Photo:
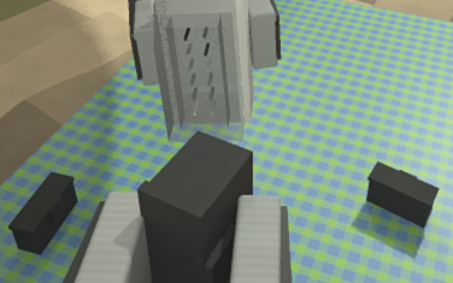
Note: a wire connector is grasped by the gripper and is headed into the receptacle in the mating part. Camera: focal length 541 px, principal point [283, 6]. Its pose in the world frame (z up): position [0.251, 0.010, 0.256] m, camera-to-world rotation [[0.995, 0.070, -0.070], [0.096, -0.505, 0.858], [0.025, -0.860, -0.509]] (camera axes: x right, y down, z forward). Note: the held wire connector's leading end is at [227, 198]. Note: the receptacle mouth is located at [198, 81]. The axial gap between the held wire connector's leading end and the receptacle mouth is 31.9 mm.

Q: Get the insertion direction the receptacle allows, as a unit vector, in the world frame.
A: [-0.09, 0.99, -0.07]

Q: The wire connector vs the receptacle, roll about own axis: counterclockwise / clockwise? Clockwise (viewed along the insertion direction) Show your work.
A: Across its leading end, its midline runs from [202, 187] to [253, 209]
Matched to the receptacle, that would run from [202, 188] to [253, 207]
So it's rolled about 4° clockwise
Final answer: Clockwise

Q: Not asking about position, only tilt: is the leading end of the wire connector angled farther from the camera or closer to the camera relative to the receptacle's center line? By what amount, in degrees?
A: Closer, 7 degrees

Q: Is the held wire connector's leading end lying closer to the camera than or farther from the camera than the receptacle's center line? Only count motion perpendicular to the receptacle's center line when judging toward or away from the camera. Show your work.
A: Leading end at [227, 198], receptacle at [198, 81]
Gap along the axis ≈ 31.9 mm
Pushed straight in, it lands at [240, 94]
Its miss has a component of 5.4 px farther from the camera
Scale that way ≈ 3.51 px/mm
Offset = 5.4 / 3.51 = 1.5 mm
Final answer: Farther

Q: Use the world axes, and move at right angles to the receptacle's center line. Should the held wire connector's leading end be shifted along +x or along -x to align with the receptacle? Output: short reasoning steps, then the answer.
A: Move right ≈ -10.2 mm, along [0.98, 0.08, -0.18]
Move farther from the camera ≈ -1.5 mm, along [-0.17, -0.08, -0.98]
x: -10.2 × 0.98 + -1.5 × -0.17 = -9.7 mm
Final answer: -x

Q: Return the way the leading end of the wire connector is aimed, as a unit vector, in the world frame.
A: [0.35, 0.93, -0.03]

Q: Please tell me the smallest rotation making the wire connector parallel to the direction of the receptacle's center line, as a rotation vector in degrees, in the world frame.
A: [-2, 2, 26]

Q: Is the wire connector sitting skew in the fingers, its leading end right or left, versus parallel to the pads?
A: Right

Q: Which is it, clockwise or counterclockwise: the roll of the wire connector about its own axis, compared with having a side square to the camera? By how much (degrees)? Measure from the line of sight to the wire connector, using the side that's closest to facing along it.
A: Counterclockwise, 26 degrees

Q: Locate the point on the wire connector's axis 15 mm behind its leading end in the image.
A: [178, 263]

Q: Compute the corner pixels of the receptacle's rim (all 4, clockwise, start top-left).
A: [165, 28], [217, 26], [227, 130], [180, 131]

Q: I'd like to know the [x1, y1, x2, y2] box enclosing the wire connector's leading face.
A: [198, 129, 253, 260]

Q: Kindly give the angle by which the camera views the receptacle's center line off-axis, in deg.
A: 36 degrees

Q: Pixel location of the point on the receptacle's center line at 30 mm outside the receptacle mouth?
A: [174, 175]

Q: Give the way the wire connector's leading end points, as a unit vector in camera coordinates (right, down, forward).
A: [0.44, -0.42, 0.79]

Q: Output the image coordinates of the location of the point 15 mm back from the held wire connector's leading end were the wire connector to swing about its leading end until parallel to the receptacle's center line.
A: [218, 270]

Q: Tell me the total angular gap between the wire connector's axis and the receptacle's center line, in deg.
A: 26 degrees
